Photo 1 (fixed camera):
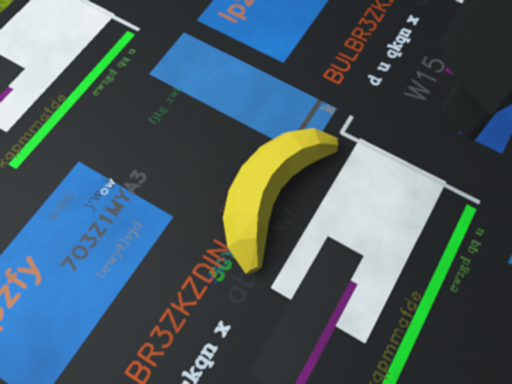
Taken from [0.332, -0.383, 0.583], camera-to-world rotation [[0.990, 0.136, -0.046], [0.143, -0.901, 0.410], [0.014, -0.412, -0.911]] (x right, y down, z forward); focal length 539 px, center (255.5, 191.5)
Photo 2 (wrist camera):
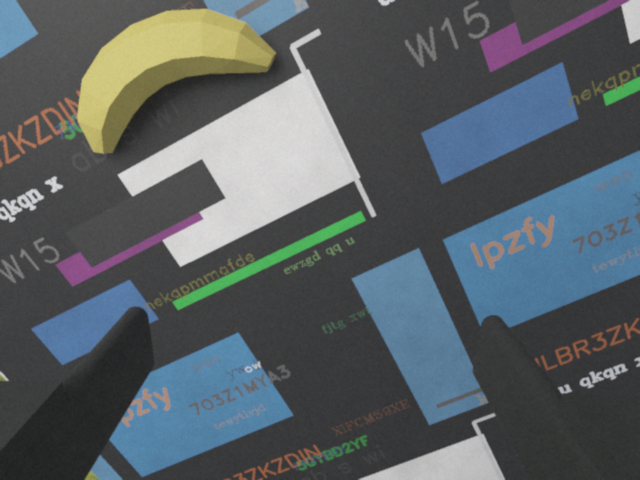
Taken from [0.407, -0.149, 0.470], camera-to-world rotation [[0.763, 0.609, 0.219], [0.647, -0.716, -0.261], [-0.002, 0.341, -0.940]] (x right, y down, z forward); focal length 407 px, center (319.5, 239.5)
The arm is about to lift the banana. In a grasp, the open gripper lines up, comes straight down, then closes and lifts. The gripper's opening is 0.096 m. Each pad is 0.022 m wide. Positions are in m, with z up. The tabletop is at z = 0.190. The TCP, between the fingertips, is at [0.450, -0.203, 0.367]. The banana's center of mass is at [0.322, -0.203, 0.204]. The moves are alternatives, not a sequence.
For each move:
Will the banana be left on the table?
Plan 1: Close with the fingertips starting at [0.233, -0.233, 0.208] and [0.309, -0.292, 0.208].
Yes
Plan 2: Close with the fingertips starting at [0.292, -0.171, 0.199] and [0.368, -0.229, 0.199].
No
